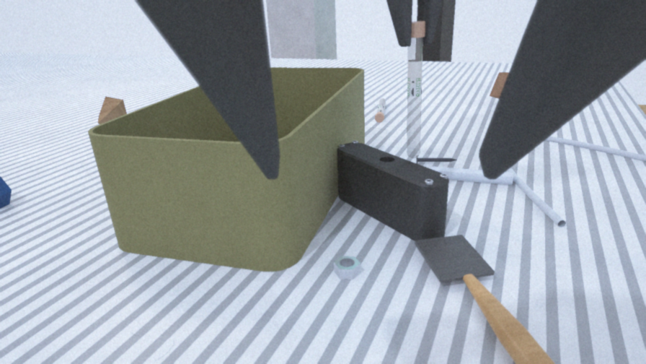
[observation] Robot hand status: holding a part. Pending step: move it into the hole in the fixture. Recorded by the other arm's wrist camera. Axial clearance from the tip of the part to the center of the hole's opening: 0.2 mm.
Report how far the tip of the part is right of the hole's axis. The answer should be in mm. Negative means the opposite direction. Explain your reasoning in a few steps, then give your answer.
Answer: Tip at x=413, y=157, hole at x=387, y=159
Gap along the axis ≈ 0.2 mm
Pushed straight in, it lands at x=413, y=158
Its miss has a component of 26.2 px right
Scale that way ≈ 1.51 px/mm
Offset = 26.2 / 1.51 = 17.4 mm
Answer: 17.4
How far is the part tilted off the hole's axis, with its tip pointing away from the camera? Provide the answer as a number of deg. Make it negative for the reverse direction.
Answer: 1
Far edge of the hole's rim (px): x=387, y=156
